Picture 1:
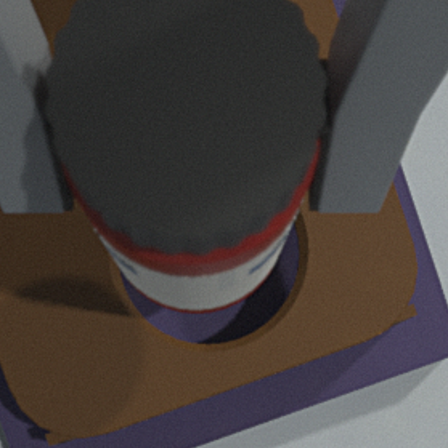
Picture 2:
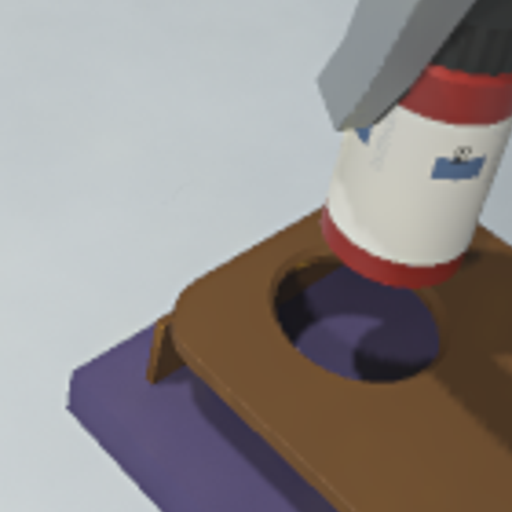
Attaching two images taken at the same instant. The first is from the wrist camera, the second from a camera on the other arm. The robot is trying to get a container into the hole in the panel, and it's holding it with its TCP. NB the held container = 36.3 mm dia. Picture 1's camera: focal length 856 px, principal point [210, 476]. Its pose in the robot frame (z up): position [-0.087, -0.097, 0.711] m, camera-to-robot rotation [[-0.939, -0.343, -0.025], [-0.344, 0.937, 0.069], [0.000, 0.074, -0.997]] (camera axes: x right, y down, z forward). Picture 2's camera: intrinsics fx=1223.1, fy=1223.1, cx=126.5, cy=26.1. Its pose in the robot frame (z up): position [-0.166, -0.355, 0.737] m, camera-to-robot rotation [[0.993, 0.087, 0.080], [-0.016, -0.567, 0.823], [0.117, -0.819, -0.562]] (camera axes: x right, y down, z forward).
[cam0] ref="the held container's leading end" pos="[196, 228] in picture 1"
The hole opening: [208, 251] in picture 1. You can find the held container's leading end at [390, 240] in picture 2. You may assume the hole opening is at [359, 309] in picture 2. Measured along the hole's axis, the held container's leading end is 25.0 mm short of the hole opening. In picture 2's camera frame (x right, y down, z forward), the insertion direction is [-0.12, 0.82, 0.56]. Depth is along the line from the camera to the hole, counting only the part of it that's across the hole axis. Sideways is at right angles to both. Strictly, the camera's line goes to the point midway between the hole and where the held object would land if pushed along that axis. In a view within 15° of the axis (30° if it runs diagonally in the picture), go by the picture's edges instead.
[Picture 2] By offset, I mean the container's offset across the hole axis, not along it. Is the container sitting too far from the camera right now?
Yes
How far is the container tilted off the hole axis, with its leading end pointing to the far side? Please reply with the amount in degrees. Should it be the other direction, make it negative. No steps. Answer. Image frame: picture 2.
0
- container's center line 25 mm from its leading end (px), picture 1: [194, 199]
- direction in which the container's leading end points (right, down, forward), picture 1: [0.00, -0.08, 1.00]
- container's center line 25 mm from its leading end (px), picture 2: [414, 165]
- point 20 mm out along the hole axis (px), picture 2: [376, 255]
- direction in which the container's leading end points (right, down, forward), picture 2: [-0.12, 0.82, 0.56]
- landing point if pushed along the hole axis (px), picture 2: [367, 308]
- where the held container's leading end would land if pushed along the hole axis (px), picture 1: [198, 250]
